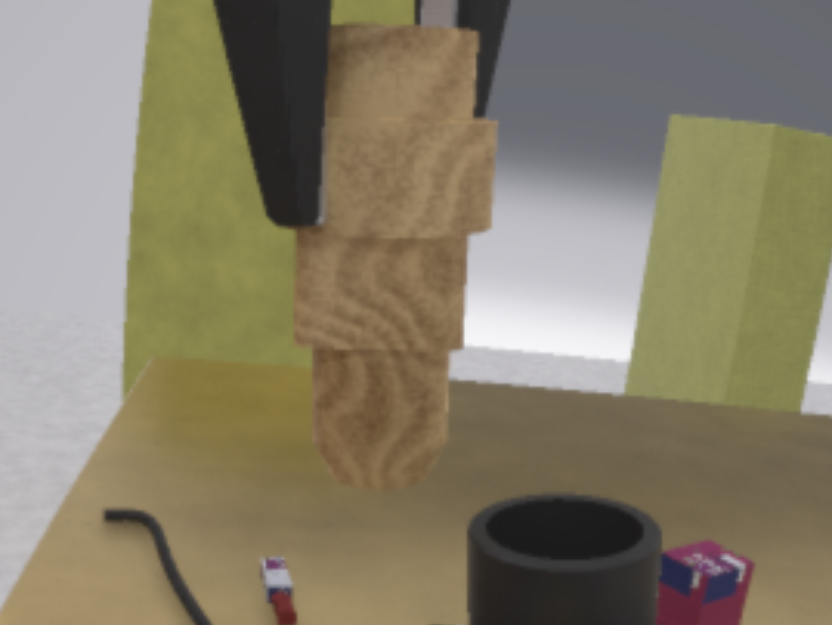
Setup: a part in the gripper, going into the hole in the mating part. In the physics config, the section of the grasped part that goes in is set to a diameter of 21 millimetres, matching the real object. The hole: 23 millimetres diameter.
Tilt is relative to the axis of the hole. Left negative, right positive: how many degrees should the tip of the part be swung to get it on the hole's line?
2°
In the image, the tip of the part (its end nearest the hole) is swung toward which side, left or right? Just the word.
left
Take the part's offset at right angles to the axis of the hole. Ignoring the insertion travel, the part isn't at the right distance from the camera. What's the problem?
It's too far from the camera.
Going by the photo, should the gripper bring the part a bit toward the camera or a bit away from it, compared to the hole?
A bit toward the camera, 16 mm.
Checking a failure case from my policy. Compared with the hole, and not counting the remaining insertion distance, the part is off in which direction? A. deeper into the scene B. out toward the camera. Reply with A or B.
A
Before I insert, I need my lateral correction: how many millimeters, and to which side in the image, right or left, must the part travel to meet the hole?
28 mm, right
